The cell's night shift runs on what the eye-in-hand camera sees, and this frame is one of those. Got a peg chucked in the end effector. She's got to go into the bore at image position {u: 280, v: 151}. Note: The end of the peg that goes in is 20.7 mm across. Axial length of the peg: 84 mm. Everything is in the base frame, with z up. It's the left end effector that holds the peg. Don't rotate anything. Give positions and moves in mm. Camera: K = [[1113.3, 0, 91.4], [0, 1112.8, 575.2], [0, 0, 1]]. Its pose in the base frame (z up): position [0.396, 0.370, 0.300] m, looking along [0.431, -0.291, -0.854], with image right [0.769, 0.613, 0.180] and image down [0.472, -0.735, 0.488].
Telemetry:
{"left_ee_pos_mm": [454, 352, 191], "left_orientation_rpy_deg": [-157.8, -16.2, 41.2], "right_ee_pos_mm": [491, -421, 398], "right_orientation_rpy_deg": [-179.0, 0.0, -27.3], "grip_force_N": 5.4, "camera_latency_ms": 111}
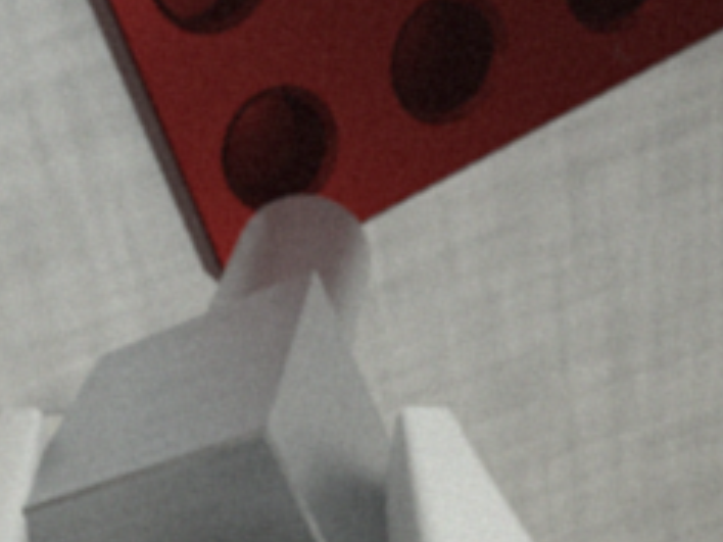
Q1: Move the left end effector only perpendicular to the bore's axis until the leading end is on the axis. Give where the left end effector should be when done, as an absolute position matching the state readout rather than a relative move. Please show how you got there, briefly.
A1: Now at [454, 352, 191]
Move by [11, 16, 0]
x: 454 + 11 = 465
y: 352 + 16 = 368
z: 191 + 0 = 191
Final answer: [465, 368, 191]
